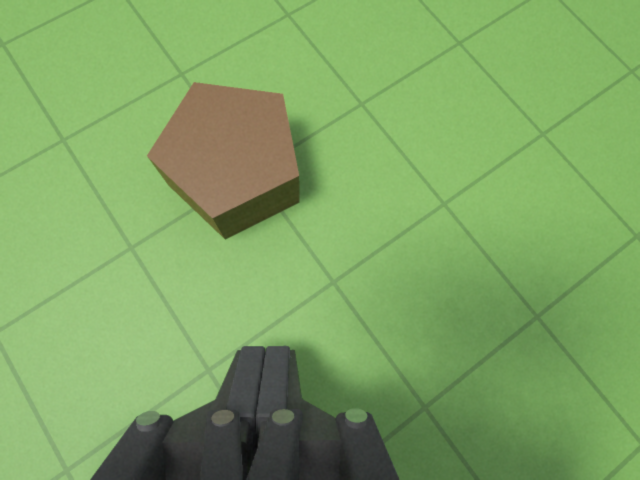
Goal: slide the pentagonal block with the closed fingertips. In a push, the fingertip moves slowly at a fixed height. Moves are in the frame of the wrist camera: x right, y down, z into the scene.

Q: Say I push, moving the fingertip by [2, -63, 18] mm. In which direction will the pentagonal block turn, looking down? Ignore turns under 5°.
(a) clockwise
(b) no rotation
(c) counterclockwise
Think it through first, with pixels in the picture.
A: The push goes from [266, 369] to [279, 156].
In the picture, it goes mostly up.
The center of mass is at [232, 160].
The push's line passes right of the center of mass.
Pushing up, right of the center of mass, turns it counterclockwise.
Answer: c
